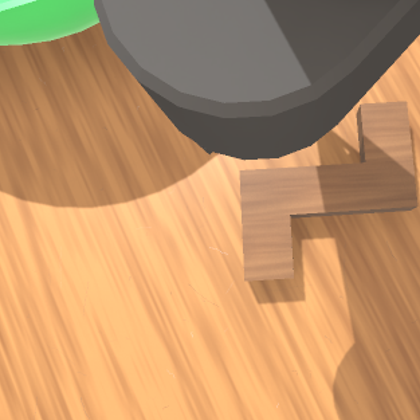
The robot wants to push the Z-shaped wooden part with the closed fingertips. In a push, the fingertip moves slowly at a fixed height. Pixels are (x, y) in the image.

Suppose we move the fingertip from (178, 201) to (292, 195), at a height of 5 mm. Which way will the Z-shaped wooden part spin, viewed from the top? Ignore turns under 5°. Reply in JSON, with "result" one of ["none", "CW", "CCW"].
{"result": "none"}

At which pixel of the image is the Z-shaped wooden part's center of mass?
(327, 191)

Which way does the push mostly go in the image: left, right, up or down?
right
